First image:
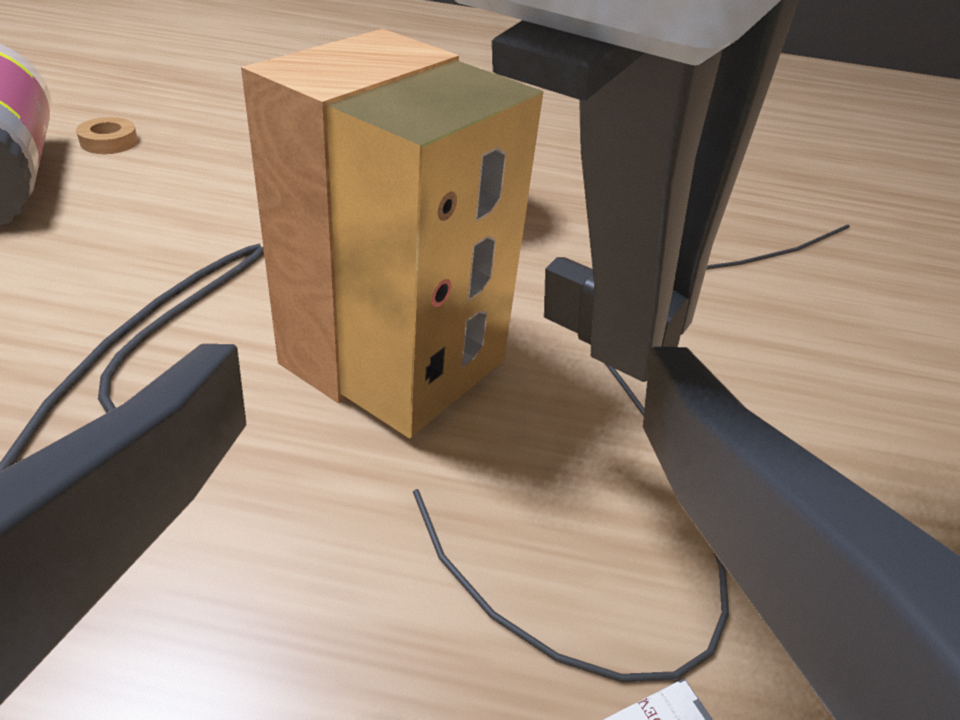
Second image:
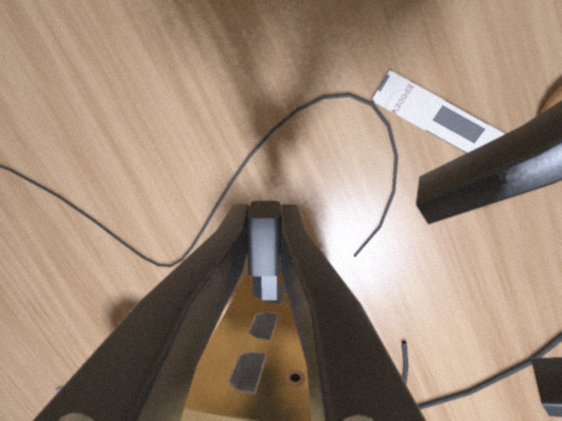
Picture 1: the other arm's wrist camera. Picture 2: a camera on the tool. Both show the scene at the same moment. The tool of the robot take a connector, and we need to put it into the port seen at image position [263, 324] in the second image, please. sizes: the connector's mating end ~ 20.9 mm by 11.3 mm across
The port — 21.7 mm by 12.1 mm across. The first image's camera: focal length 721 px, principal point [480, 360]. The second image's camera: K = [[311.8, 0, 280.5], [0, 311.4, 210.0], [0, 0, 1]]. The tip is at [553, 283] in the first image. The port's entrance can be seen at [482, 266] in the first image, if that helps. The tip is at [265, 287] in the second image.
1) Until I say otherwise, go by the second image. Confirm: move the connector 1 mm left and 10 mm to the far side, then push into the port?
No. Twist the connector 10 degrees clockwise, as seen from its tail end. Then make that move, and push it straight in.
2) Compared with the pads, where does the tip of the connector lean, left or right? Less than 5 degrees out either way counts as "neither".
neither
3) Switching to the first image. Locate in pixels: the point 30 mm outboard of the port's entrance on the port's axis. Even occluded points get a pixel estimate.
[554, 301]
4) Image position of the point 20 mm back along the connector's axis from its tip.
[608, 308]
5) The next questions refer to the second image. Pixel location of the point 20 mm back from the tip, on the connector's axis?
[265, 251]
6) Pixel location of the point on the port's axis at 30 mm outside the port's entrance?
[263, 277]
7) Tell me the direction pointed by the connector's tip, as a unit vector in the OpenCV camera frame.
[-0.01, 0.94, 0.35]
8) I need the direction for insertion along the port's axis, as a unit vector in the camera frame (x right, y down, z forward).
[-0.01, 0.95, 0.32]
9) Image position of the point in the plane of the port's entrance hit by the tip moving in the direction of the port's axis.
[265, 336]
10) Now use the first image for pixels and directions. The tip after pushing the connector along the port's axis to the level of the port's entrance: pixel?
[478, 247]
